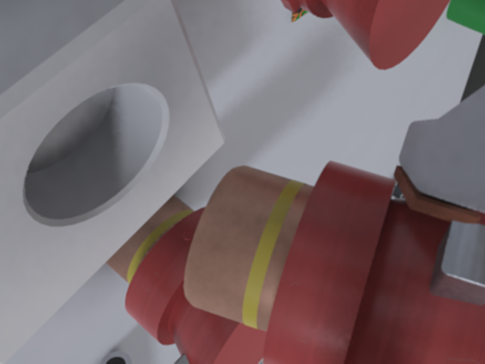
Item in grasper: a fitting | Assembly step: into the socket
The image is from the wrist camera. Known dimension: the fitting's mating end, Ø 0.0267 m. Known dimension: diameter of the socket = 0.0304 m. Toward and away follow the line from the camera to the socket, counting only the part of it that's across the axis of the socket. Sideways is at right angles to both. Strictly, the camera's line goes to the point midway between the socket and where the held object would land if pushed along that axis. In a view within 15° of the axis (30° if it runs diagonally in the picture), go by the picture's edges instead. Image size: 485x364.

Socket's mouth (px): (103,155)
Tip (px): (216,232)
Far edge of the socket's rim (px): (136,181)
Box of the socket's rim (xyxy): [28, 87, 165, 222]
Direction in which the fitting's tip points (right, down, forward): [-0.96, -0.27, 0.13]
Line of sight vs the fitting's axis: 75 degrees
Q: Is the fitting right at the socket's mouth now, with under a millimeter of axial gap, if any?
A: No
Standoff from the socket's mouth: 26.7 mm
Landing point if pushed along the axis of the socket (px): (121,156)
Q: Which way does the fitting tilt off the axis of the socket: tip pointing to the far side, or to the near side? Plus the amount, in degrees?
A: Near side, 6 degrees
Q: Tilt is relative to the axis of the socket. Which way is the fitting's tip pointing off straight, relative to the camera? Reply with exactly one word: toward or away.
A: toward
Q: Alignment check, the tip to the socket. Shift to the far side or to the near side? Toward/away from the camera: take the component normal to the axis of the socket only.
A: Near side
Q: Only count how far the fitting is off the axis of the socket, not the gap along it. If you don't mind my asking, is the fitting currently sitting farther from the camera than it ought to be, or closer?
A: farther
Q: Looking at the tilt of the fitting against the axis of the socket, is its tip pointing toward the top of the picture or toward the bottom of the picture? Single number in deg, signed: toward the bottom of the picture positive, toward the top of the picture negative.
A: 19
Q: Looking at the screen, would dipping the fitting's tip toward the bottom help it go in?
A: No
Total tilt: 20 degrees
